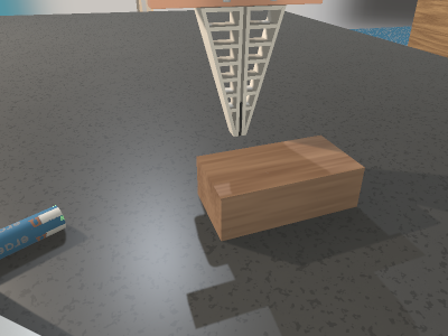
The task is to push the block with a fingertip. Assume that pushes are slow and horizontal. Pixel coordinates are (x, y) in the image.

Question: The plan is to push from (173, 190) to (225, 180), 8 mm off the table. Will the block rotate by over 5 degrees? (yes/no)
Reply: yes
